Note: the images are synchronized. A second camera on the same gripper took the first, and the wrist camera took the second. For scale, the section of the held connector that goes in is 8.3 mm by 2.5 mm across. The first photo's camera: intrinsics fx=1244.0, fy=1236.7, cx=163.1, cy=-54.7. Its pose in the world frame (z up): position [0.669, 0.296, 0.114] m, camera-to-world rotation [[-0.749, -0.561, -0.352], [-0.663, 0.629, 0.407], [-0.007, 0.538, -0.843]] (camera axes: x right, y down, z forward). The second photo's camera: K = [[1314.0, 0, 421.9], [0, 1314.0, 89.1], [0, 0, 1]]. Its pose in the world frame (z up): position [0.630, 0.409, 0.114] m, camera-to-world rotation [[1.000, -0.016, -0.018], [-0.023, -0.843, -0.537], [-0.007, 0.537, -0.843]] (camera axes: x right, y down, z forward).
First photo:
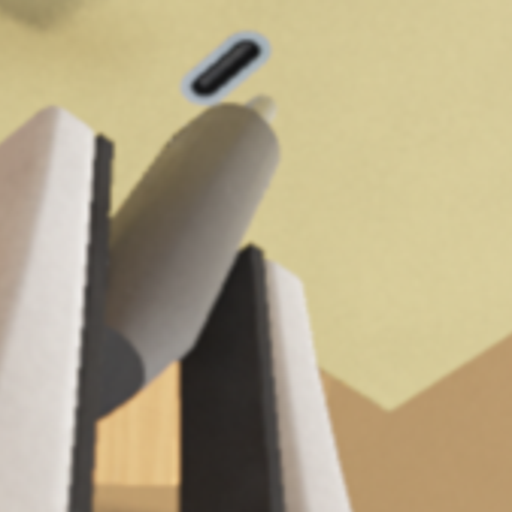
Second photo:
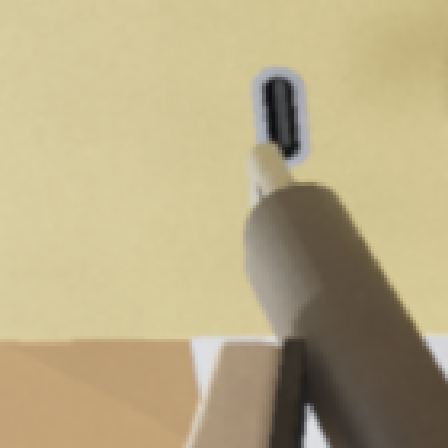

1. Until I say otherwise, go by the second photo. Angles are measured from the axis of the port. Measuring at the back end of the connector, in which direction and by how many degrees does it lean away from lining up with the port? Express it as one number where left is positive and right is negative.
-24°

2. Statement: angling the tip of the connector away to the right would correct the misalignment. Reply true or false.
true

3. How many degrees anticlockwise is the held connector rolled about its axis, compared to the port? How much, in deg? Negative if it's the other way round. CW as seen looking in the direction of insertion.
-3

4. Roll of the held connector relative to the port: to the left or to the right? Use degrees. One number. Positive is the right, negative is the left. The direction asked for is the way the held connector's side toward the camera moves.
3

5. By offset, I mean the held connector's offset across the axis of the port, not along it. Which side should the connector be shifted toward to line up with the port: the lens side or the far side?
the lens side

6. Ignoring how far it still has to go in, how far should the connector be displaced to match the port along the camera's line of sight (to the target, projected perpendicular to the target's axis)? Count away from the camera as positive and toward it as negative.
-0.8 mm

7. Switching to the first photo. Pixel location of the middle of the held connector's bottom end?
[239, 124]

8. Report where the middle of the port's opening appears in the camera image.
[225, 68]

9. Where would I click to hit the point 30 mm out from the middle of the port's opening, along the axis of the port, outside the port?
[239, 318]

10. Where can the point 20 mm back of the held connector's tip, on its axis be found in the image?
[181, 222]

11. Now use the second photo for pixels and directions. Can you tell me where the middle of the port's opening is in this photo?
[281, 118]

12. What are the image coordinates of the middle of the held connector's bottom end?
[263, 181]

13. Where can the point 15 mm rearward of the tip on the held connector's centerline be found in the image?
[328, 303]

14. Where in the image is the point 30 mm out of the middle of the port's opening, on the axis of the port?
[237, 371]

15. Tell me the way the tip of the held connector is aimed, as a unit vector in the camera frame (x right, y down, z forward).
[-0.40, -0.53, 0.75]

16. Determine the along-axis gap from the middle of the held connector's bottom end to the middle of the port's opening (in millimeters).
8.1

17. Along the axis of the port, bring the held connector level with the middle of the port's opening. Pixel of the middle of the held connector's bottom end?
[273, 125]

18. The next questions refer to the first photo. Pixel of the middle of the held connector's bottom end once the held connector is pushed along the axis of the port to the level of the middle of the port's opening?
[235, 68]

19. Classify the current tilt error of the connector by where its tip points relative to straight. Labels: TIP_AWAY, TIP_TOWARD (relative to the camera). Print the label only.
TIP_AWAY

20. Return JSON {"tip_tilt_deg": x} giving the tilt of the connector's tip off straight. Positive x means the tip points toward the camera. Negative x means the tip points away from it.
{"tip_tilt_deg": -20}

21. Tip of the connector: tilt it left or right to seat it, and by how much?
Left by 14°

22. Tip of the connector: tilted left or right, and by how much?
Right by 14°
